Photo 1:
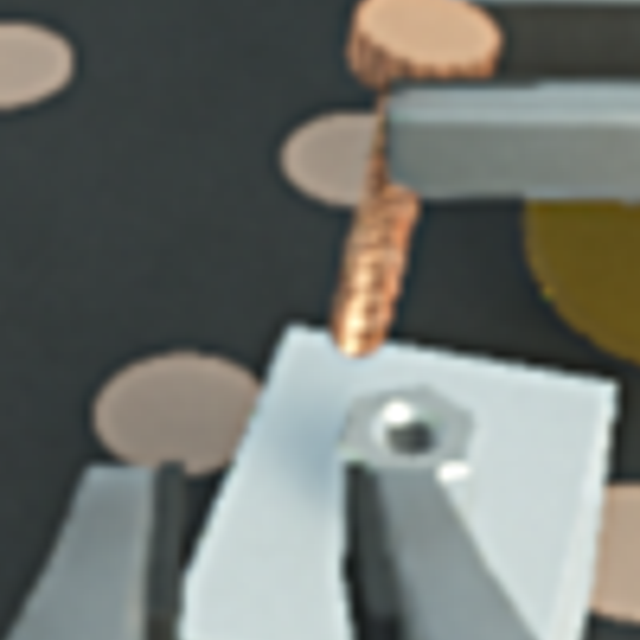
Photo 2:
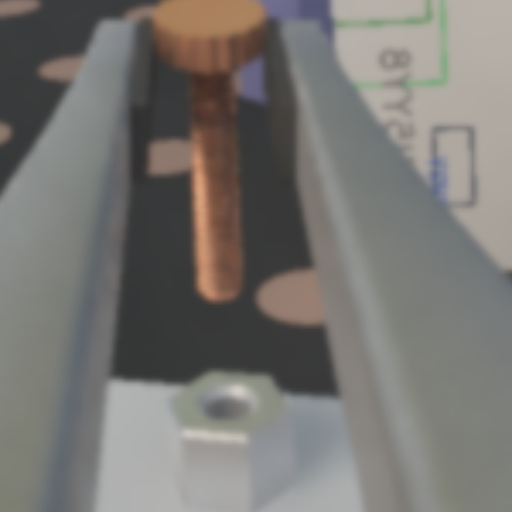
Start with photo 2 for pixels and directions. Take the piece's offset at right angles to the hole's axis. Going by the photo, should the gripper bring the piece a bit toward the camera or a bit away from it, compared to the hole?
A bit toward the camera, 5.4 mm.
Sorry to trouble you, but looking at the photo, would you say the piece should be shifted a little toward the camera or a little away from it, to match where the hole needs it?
toward
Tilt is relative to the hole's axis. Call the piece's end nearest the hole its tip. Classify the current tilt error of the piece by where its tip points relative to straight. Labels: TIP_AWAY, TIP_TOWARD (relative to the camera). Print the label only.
TIP_AWAY
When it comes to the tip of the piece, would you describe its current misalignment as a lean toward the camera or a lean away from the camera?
Away
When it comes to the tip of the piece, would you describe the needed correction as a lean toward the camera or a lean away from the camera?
Toward
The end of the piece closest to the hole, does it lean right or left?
It leans left.
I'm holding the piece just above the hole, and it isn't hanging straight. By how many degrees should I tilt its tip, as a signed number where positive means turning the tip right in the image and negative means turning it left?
2°
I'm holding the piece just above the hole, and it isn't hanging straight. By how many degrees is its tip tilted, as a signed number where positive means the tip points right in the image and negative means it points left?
-2°
